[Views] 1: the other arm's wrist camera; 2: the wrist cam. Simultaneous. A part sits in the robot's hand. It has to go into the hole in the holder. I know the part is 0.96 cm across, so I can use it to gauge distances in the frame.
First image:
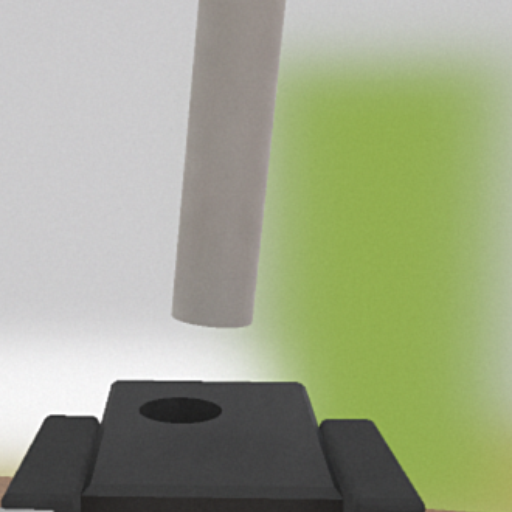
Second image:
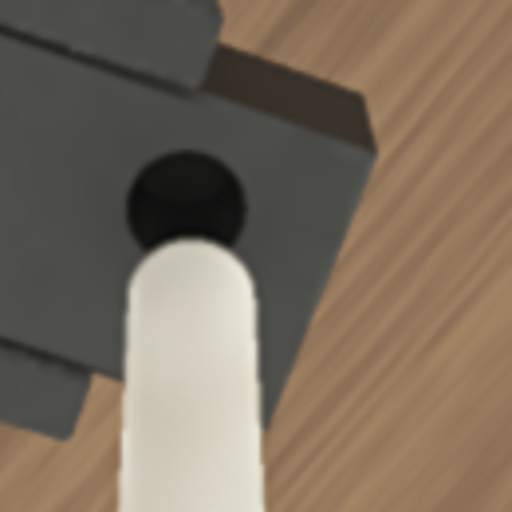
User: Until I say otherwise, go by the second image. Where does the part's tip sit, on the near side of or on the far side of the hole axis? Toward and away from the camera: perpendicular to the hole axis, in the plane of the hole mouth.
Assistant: Far side

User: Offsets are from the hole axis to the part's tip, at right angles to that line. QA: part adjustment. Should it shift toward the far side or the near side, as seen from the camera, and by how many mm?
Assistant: Near side, 4 mm

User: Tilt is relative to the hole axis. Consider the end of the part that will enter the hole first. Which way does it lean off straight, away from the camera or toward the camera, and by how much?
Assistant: Toward the camera, 4°

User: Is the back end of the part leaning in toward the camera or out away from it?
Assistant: away
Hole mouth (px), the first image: (180, 410)
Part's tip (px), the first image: (211, 318)
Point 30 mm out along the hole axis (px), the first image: (184, 153)
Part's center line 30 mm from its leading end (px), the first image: (237, 55)
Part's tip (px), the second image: (191, 299)
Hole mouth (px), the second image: (186, 209)
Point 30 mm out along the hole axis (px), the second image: (190, 338)
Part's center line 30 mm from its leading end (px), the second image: (191, 476)
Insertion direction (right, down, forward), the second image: [-0.01, -0.46, 0.89]
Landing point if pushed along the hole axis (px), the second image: (189, 255)
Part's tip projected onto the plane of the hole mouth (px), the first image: (209, 406)
